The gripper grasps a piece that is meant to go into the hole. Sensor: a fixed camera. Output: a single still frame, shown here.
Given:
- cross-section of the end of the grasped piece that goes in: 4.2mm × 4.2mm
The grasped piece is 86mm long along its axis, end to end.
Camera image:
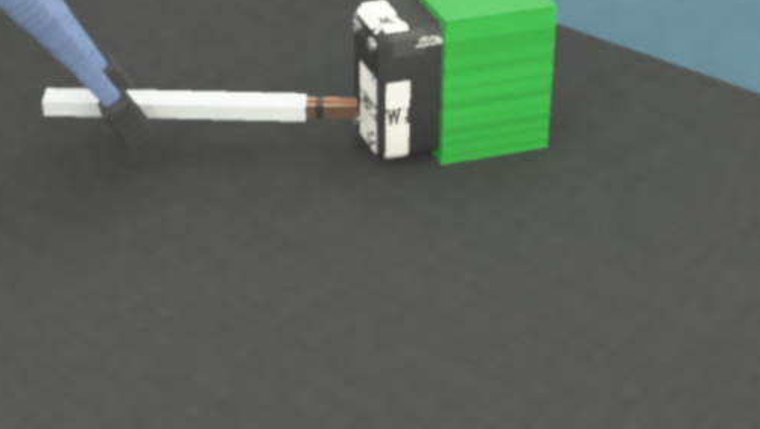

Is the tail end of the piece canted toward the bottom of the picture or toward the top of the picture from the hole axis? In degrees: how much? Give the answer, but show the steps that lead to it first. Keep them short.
Tip at [356, 108]
50 mm back along its center line: [176, 104]
If it were straight, that would be at [179, 135]
The difference has a component of 31.8 px toward the top of the picture
At about 3.69 px/mm, that's 31.8 / 3.69 = 8.6 mm
Its tail end leans asin(8.6 / 50) = 10° that way, so its tip points toward the bottom of the picture
=> 10° up
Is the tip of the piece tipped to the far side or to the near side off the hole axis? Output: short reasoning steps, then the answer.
If it were straight, the piece would be seen about 73° from end-on
It's seen about 92° from end-on
Its tail end leans 92 - 73 = 19° to the far side, so its tip points to the near side
=> Near side
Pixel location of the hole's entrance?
[370, 106]
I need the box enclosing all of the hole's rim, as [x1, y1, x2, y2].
[367, 96, 373, 117]
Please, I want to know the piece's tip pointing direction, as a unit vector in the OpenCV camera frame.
[1.00, 0.02, -0.03]
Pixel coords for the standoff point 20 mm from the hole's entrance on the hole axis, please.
[301, 117]
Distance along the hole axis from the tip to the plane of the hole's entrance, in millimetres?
3.9 mm
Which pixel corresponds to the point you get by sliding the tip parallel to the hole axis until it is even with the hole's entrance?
[370, 106]
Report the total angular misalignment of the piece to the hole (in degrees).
21
